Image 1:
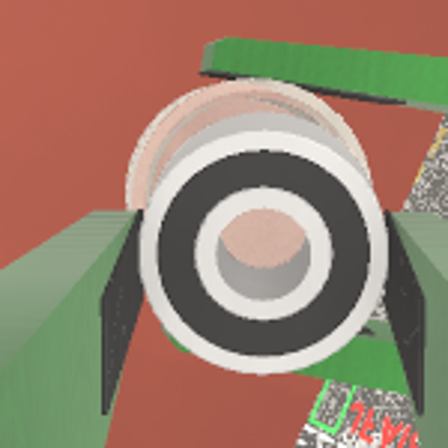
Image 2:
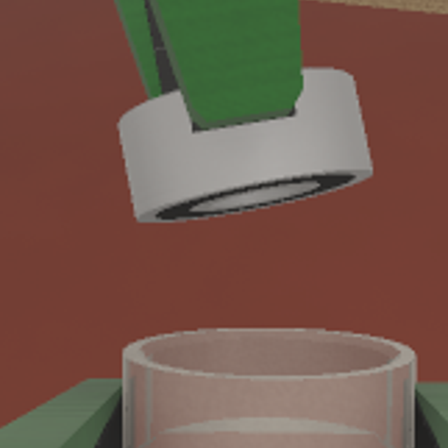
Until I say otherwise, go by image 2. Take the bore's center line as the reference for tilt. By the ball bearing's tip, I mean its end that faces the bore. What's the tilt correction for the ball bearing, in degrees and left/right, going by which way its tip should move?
12° left

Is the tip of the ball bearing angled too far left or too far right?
Too far right

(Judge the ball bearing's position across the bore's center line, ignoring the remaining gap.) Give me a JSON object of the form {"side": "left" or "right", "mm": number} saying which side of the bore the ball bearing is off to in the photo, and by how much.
{"side": "left", "mm": 2}

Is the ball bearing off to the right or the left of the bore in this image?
The left

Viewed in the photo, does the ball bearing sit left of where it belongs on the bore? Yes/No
Yes

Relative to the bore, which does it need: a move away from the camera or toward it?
toward

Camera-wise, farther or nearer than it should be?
Farther

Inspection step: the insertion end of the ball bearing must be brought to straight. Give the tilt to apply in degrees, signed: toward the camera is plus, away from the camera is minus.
-8°

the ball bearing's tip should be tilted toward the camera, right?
no

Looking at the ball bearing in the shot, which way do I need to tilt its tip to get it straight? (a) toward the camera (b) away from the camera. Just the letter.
b
